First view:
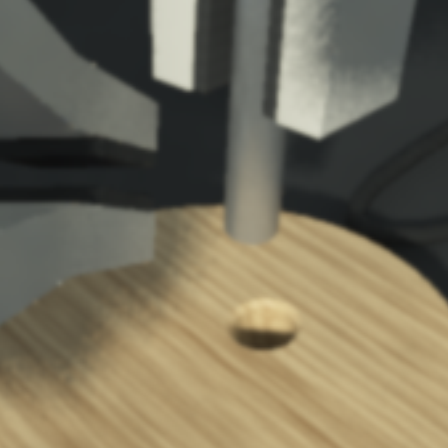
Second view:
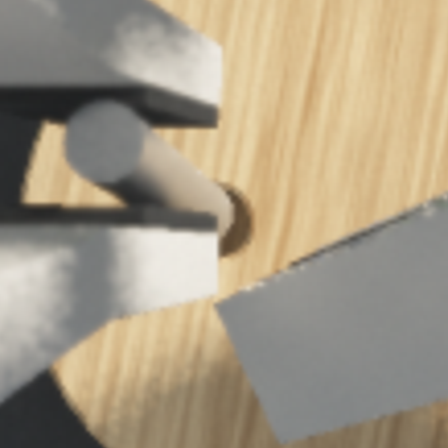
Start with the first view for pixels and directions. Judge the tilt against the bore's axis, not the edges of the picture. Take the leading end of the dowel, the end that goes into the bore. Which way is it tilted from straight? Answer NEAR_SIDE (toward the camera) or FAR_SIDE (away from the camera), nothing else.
FAR_SIDE

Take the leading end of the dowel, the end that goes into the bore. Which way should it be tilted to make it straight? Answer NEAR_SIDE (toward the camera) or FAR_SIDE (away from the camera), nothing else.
NEAR_SIDE

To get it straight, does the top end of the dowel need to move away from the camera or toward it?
Away

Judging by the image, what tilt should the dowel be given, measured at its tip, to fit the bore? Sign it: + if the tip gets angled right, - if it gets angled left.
4°

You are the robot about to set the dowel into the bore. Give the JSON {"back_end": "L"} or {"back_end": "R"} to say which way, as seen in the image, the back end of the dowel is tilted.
{"back_end": "R"}

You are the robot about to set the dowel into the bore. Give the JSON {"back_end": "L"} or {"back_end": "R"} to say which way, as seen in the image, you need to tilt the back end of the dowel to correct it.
{"back_end": "L"}

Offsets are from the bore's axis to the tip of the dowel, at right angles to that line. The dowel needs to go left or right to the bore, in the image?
Right

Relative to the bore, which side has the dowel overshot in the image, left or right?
Left

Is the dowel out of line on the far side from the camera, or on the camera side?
On the camera side, 2 mm.

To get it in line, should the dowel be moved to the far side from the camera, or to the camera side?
To the far side from the camera, 2 mm.
